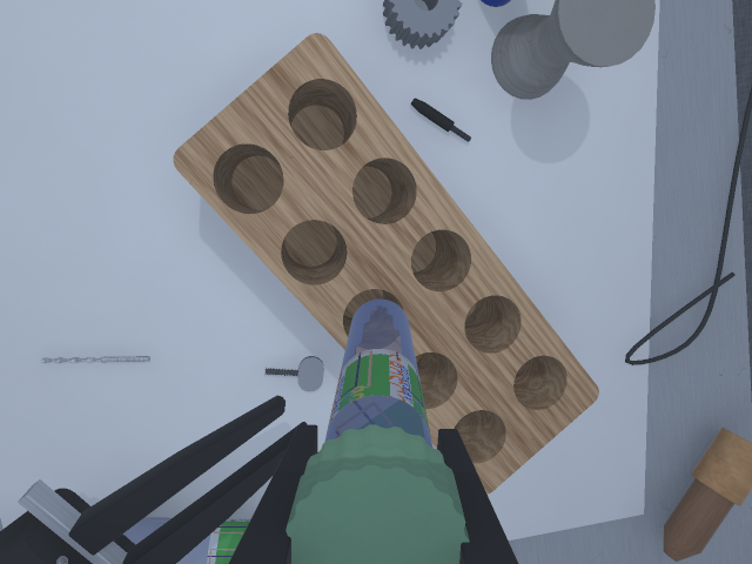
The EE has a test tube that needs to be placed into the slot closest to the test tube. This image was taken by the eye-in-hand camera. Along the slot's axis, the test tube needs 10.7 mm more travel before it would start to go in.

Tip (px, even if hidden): (380, 326)
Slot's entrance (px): (374, 319)
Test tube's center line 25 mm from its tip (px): (379, 344)
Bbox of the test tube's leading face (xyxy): [354, 301, 406, 351]
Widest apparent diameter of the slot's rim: 62 px
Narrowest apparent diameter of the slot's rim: 59 px
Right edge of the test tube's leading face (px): (406, 326)
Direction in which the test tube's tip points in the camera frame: [0.01, -0.20, 0.98]
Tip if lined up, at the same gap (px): (377, 325)
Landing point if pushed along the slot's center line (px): (376, 320)

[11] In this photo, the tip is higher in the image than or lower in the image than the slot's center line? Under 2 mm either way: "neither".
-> neither

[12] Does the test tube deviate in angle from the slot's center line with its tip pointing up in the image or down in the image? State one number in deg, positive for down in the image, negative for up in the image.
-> -1

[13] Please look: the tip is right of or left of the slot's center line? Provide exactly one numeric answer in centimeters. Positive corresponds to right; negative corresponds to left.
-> 0.12

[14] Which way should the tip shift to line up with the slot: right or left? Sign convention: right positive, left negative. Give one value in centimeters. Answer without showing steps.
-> -0.12

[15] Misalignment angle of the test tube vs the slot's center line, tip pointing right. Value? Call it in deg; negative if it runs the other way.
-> 10

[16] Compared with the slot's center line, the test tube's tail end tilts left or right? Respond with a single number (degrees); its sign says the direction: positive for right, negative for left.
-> -10
